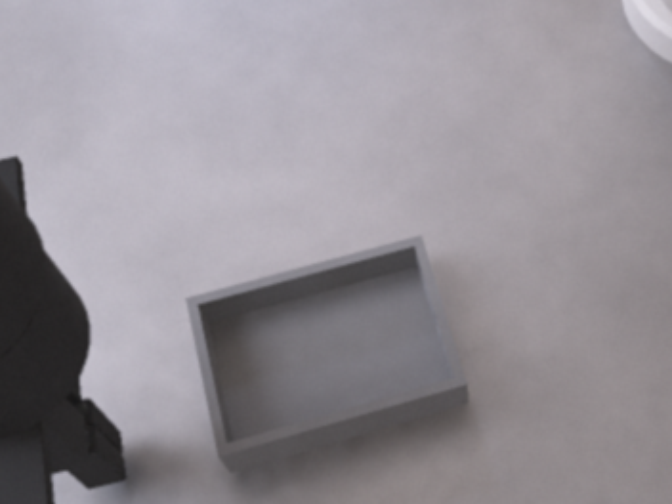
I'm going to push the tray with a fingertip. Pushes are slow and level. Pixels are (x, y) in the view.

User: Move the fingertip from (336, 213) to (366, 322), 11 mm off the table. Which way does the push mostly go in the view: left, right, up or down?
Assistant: down

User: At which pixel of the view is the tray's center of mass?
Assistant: (329, 354)

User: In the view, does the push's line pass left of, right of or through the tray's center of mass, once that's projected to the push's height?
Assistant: Right of it

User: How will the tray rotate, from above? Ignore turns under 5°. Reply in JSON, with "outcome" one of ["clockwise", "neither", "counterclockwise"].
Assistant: {"outcome": "clockwise"}
